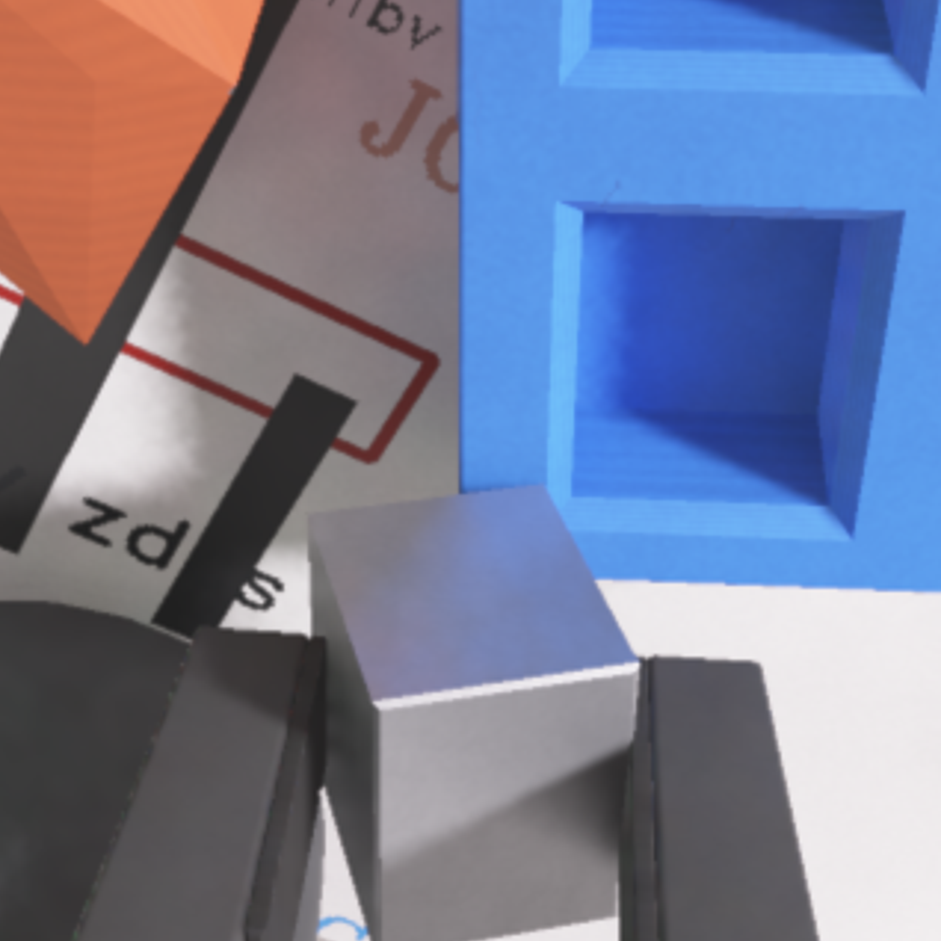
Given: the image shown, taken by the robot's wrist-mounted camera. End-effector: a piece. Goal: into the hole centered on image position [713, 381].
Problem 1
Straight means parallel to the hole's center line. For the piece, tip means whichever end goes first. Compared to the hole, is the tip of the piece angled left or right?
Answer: Left.
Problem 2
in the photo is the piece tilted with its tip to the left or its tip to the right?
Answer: left
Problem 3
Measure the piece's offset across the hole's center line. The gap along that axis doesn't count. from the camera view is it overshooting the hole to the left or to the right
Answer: to the left
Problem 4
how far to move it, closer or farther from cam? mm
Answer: closer, 22.5 mm
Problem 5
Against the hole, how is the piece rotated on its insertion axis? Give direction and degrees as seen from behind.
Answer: Clockwise 2°
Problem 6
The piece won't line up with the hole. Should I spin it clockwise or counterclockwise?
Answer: Spin it 2° counterclockwise.
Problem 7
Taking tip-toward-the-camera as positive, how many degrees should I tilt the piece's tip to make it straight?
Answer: 5 degrees
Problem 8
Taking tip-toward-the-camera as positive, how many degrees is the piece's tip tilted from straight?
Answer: -5 degrees
